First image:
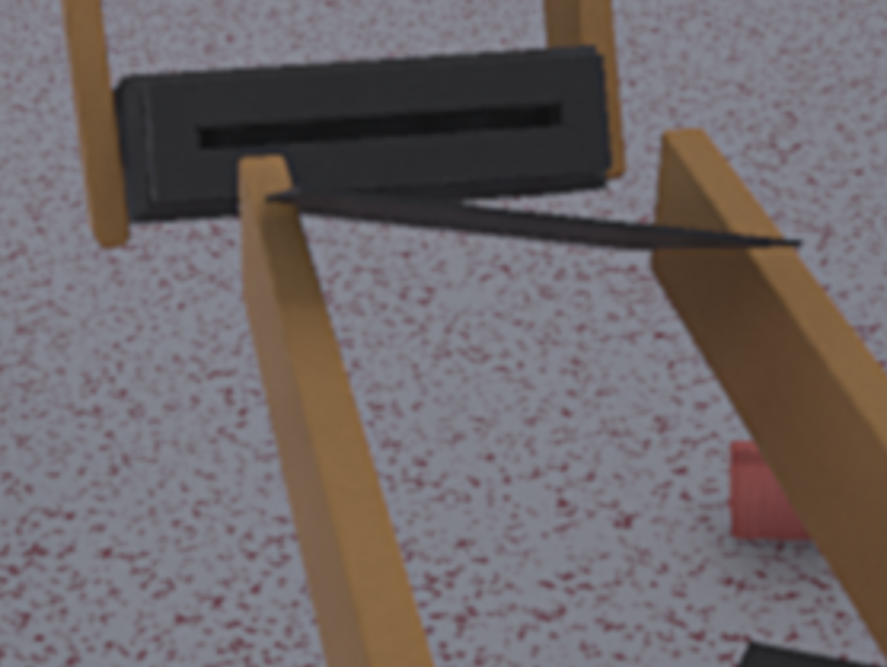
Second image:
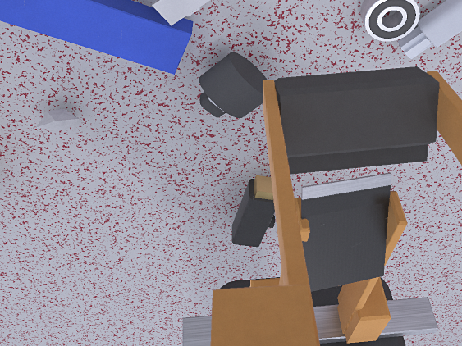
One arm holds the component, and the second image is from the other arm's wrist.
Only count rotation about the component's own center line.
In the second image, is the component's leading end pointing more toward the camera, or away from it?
toward

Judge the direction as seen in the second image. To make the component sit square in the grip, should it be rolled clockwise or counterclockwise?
clockwise
